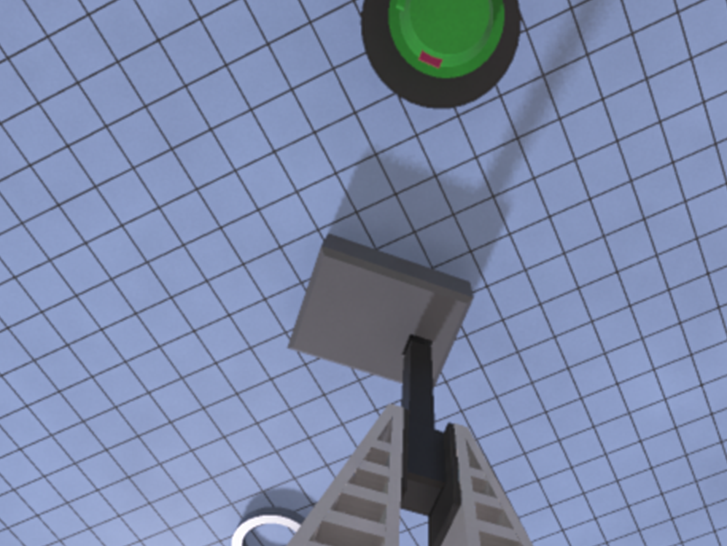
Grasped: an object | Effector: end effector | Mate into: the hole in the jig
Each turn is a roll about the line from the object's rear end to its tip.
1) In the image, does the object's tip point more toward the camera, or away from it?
away

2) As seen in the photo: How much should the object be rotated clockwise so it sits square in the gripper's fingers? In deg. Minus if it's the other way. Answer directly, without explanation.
0
